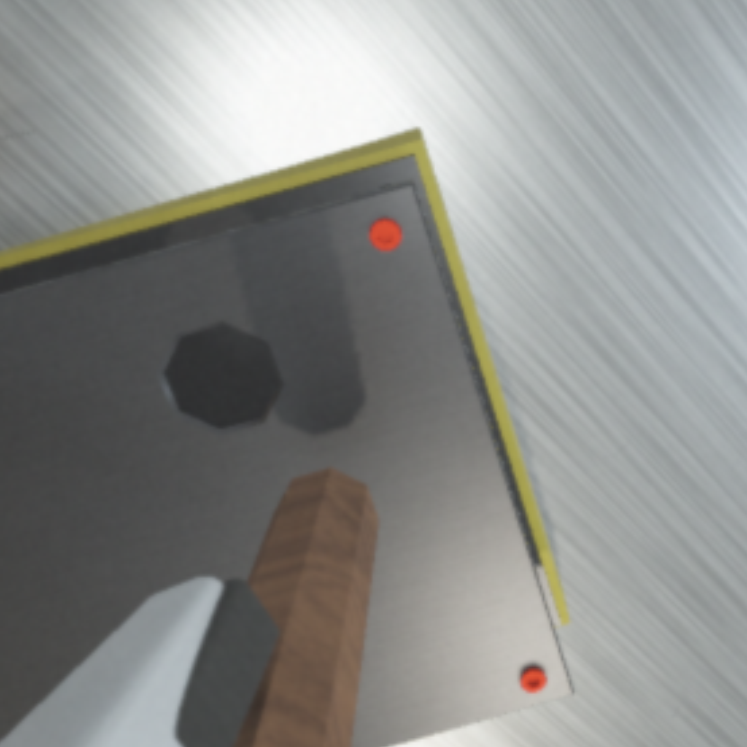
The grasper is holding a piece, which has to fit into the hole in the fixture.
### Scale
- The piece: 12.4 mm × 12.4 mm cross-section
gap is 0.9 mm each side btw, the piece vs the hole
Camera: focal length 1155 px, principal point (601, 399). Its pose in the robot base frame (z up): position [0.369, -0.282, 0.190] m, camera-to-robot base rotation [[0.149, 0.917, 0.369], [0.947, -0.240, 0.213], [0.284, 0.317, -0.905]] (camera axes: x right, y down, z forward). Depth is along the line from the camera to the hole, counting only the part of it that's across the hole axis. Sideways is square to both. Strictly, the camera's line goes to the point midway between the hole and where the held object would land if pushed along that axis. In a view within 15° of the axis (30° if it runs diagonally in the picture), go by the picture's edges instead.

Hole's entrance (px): (221, 379)
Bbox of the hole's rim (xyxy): [164, 328, 276, 429]
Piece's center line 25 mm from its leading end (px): (308, 590)
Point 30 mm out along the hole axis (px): (177, 472)
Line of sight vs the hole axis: 22°
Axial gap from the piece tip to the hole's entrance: 14.7 mm
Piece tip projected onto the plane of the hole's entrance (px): (335, 467)
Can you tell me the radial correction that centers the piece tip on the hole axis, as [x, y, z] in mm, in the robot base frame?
[-16.0, -11.7, -1.5]
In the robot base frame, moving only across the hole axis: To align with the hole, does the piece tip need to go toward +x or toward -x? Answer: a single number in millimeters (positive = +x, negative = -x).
-16.0
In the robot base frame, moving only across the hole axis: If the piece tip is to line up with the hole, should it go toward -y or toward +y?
-y
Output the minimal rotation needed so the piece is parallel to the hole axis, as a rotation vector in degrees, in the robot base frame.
[1, 7, 1]
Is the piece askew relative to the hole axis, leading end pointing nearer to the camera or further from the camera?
Further
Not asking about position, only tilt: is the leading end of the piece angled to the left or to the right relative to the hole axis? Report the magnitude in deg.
3° right
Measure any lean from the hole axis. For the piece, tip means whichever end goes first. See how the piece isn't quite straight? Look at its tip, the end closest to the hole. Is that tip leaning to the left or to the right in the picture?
Right
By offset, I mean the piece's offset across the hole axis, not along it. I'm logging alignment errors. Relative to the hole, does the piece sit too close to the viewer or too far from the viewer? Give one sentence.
It sits too far from the viewer.
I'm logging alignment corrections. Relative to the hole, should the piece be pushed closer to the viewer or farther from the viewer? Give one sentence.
It should be pushed closer to the viewer.
